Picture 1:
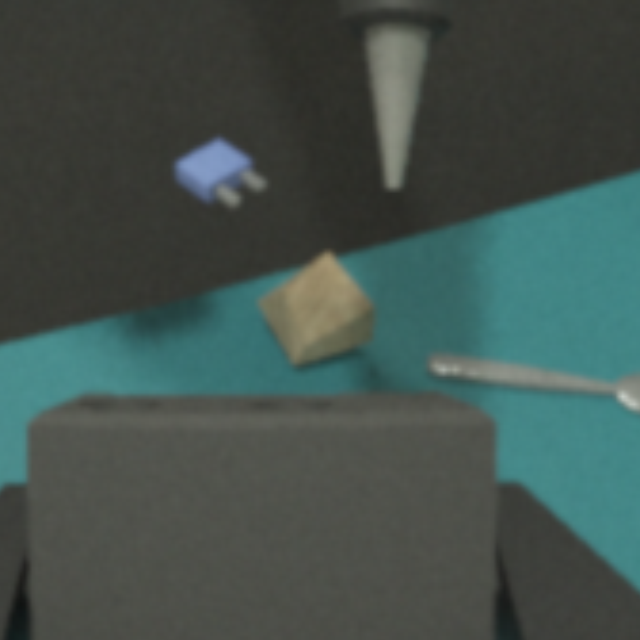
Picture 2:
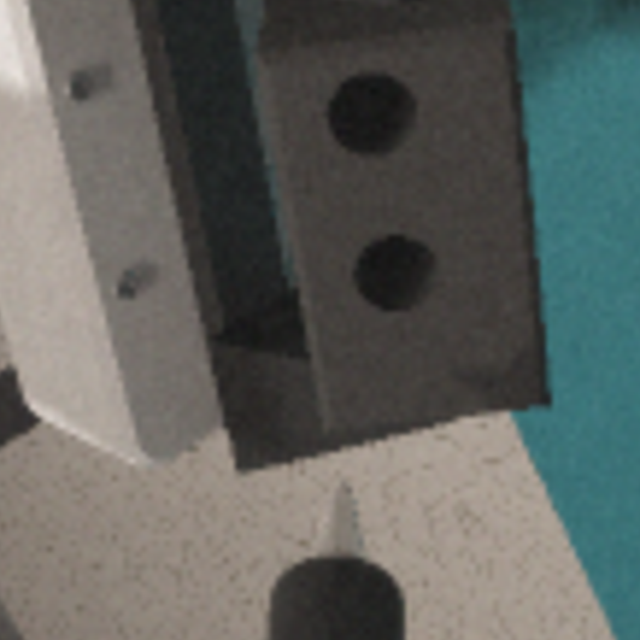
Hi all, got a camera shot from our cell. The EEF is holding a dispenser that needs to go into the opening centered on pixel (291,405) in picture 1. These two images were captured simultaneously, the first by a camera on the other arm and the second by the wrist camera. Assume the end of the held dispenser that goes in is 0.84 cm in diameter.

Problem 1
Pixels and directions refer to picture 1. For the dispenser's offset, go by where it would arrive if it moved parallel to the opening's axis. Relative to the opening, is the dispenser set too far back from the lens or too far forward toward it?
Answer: Too far forward toward the lens, 7 mm.
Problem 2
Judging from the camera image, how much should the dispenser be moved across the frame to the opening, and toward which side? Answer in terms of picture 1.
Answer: 13 mm toward the left
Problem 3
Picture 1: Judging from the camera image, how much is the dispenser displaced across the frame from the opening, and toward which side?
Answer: 13 mm toward the right
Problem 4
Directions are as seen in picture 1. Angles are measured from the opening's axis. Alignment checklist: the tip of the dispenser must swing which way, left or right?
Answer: right
